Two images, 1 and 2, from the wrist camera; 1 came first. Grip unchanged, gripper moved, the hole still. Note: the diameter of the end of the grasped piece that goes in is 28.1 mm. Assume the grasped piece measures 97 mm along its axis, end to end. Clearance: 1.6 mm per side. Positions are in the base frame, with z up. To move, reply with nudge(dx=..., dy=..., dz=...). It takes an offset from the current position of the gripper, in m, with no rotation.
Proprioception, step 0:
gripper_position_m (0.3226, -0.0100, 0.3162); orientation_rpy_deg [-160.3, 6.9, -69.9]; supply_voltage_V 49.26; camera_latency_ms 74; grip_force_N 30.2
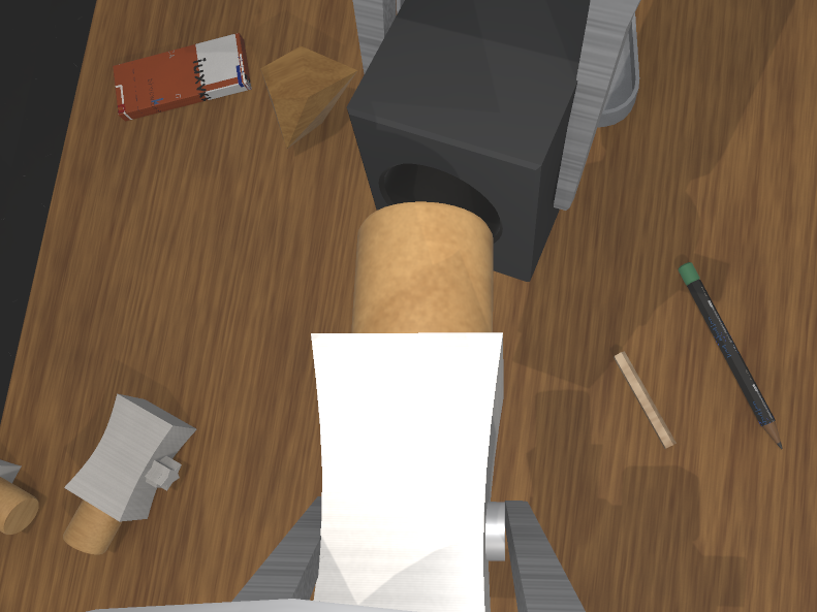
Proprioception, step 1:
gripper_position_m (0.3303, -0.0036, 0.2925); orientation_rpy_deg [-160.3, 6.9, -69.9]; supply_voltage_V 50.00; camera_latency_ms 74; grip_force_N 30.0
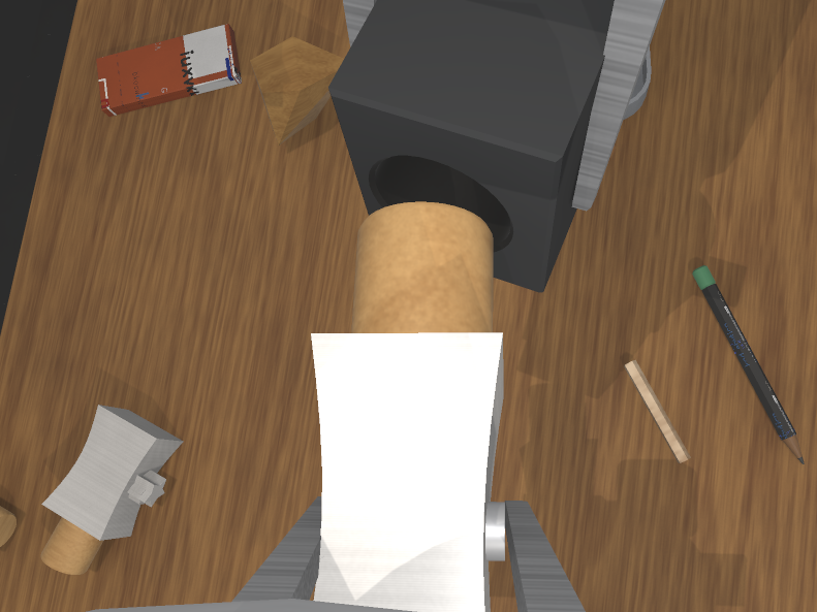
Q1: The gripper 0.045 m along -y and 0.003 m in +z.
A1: nudge(dx=0.0000, dy=-0.0450, dz=0.0030)
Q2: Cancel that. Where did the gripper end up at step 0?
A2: (0.3226, -0.0100, 0.3162)
